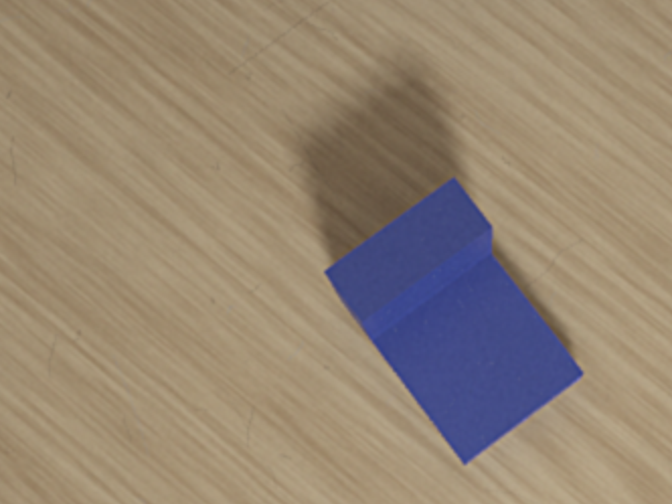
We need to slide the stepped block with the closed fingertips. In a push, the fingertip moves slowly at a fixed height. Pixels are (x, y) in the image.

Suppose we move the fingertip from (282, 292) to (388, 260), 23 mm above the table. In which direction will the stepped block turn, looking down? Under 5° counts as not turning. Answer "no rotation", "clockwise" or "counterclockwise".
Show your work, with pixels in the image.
In the image, it goes mostly right.
The center of mass is at (440, 307). Projected to the push's height, it's at (440, 302).
The push's line passes above the center of mass.
Pushing right, above the center of mass, turns it clockwise.
Answer: clockwise
